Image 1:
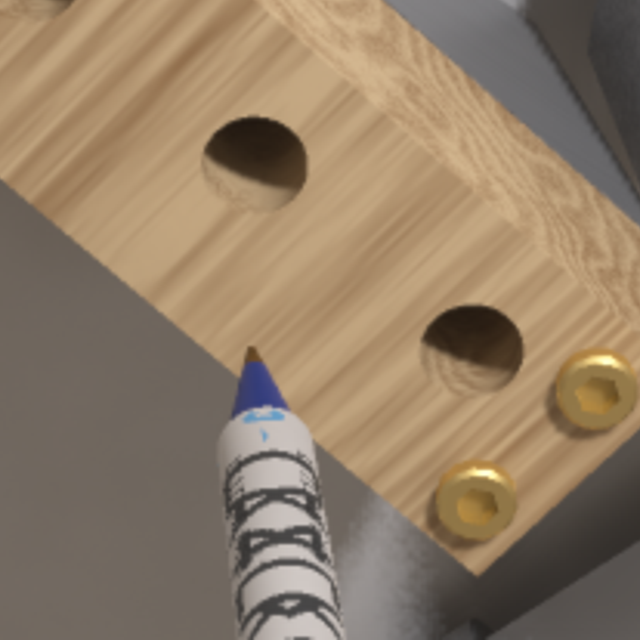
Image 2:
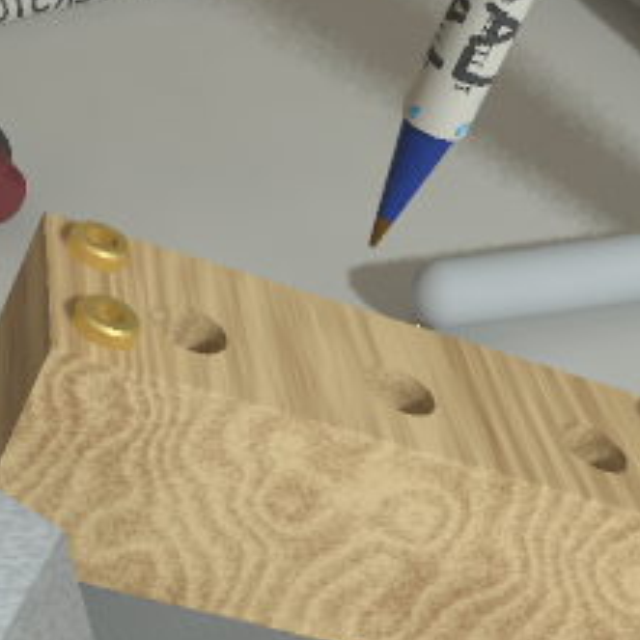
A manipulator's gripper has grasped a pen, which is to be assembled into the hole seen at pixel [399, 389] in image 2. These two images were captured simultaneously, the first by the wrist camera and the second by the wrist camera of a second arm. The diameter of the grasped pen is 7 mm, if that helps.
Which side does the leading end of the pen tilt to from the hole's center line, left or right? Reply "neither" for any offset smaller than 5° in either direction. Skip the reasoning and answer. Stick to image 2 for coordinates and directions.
neither
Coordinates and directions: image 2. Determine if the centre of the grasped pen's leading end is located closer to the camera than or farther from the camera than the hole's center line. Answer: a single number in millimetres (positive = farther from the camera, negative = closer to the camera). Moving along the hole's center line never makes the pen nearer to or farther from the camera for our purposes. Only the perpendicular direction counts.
4.0
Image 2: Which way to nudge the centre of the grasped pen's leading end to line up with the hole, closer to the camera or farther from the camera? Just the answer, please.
closer
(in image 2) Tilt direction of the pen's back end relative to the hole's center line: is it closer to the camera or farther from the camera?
closer
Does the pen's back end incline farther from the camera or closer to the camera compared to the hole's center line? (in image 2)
closer
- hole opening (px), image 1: x=254, y=165
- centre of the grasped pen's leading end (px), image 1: x=251, y=349
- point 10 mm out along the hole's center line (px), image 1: x=253, y=218
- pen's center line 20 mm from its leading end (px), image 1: x=269, y=478
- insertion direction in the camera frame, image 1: [0.00, -0.33, 0.94]
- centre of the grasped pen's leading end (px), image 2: x=371, y=246
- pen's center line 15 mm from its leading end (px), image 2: x=429, y=127
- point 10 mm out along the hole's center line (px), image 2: x=441, y=314
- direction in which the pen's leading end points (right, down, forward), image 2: [-0.36, 0.78, 0.51]
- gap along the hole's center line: 11.2 mm
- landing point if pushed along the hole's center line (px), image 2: x=326, y=329
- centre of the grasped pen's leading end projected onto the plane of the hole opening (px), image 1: x=253, y=285
